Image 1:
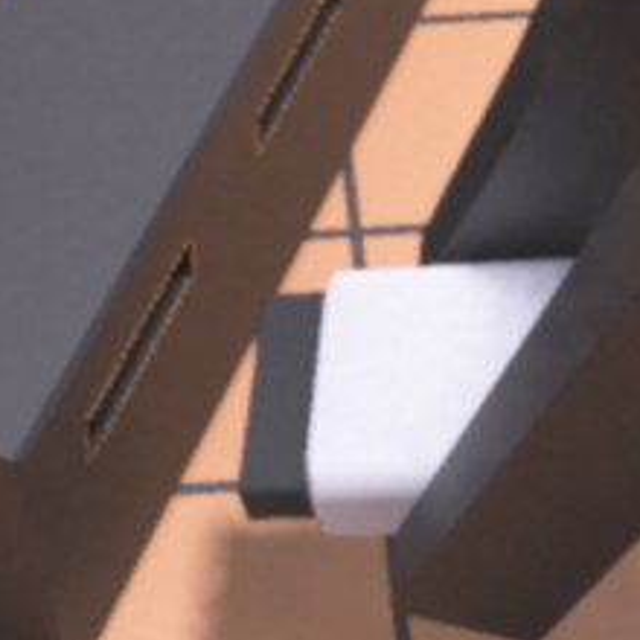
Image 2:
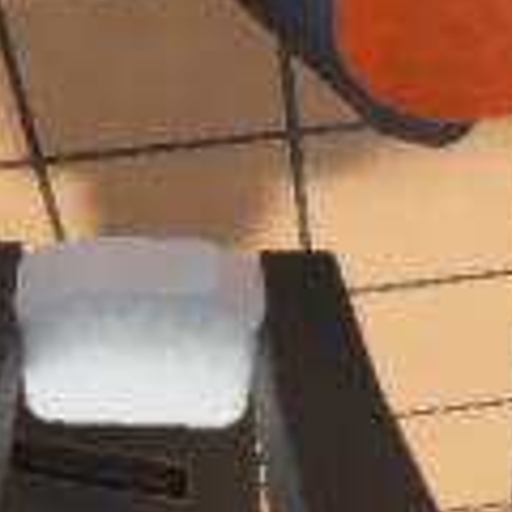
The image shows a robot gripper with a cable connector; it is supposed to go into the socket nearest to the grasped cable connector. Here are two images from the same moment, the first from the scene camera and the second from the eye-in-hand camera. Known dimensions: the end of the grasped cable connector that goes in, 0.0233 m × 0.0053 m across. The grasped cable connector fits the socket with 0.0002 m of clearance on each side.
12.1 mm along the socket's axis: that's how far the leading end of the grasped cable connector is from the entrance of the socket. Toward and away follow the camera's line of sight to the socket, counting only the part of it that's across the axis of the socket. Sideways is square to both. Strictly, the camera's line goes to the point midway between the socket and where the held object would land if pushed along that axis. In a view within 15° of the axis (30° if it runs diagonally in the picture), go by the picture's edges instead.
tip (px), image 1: (256, 404)
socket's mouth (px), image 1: (141, 346)
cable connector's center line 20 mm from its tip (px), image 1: (466, 395)
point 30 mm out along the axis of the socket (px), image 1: (438, 445)
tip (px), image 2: (136, 408)
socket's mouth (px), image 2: (101, 469)
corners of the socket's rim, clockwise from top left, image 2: (13, 435), (187, 465), (188, 501), (10, 471)
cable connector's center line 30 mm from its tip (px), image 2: (139, 295)
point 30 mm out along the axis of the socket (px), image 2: (176, 334)
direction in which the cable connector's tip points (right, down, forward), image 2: [-0.04, 0.63, 0.77]
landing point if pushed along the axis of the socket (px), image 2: (108, 458)
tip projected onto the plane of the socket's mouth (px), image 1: (138, 364)
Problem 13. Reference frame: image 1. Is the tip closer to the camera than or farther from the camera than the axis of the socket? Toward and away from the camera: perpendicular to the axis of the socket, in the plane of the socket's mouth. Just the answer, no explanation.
farther
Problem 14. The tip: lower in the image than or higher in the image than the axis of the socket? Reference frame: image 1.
lower
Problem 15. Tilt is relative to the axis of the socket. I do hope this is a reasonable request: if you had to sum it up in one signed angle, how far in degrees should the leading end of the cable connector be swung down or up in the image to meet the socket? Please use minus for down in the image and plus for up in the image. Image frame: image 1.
+20°
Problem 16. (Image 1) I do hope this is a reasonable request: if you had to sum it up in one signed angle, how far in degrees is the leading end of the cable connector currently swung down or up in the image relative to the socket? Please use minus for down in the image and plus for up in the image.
-20°
